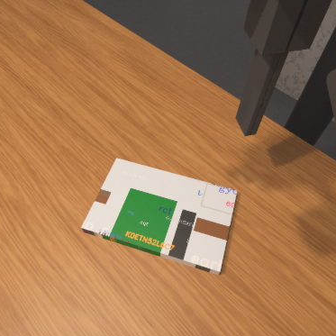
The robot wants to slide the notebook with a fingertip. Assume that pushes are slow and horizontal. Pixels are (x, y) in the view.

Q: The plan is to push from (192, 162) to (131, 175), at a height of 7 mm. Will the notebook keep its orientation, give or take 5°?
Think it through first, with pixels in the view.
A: In the view, it goes mostly left.
The center of mass is at (162, 210).
The push's line passes above the center of mass.
Pushing left, above the center of mass, turns it counterclockwise.
Answer: No.
